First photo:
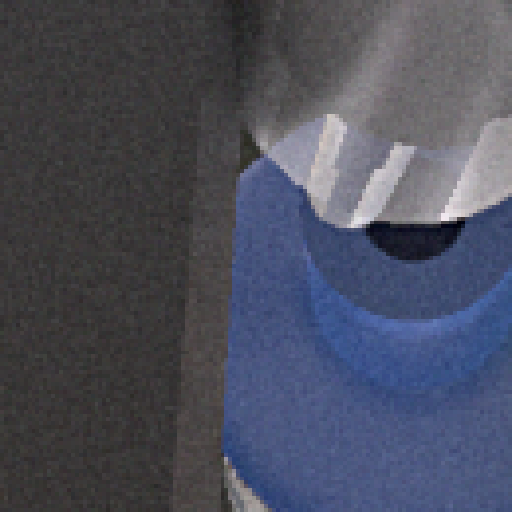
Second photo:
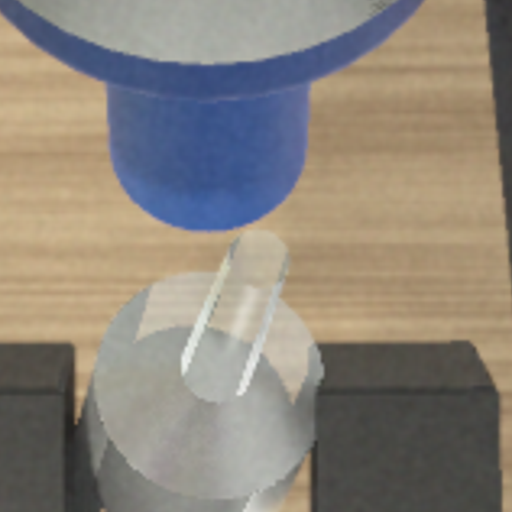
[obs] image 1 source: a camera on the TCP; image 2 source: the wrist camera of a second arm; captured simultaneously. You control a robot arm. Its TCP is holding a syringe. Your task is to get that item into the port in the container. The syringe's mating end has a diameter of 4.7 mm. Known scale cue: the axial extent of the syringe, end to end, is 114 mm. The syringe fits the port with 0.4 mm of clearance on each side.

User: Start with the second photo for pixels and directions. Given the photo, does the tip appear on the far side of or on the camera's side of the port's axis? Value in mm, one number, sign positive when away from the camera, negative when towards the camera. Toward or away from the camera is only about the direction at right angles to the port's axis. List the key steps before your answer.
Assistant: The second photo: tip at x=258, y=258, port at x=208, y=140
The first photo: tip at x=347, y=189, port at x=413, y=208
Let g be the gap along the axis, d the offset away from the second photo's camera, and s the offset to the right in the second photo
s ≈ 3.1 mm
In the second photo it looks 7.0 mm out along the axis: 0.46 g - 0.89 d + 0.02 s = 7.0
In the first photo it looks 0.9 mm out along the axis: 0.21 g + 0.98 d = 0.9
Solving: g = 11.9 mm, d = -1.6 mm
Final answer: -1.6
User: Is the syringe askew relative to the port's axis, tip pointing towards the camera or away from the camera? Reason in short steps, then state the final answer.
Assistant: Tip at x=258, y=258
30 mm back along its center line: x=194, y=425
If it were straight, that would be at x=253, y=453
The difference has a component of 26.0 px away from the camera
At about 14.18 px/mm, that's 26.0 / 14.18 = 1.8 mm
Its back end leans asin(1.8 / 30) = 3° that way, so its tip points towards the camera
Final answer: Towards
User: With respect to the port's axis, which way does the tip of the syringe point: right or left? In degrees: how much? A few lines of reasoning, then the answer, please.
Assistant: Tip at x=258, y=258
30 mm back along its center line: x=194, y=425
If it were straight, that would be at x=253, y=453
The difference has a component of 59.6 px left
At about 14.74 px/mm, that's 59.6 / 14.74 = 4.0 mm
Its back end leans asin(4.0 / 30) = 8° that way, so its tip points right
Final answer: 8 deg right
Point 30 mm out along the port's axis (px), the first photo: x=409, y=57
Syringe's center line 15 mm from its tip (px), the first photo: x=386, y=93
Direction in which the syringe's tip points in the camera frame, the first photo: [-0.12, 0.40, 0.91]
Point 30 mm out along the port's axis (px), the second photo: x=208, y=358
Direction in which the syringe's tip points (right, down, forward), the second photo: [0.13, -0.56, -0.82]
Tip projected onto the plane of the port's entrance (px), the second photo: x=261, y=167
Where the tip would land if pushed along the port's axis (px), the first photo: x=352, y=241
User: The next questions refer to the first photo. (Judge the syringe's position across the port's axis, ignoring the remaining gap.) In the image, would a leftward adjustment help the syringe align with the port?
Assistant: No
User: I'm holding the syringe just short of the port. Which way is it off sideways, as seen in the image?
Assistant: Left.
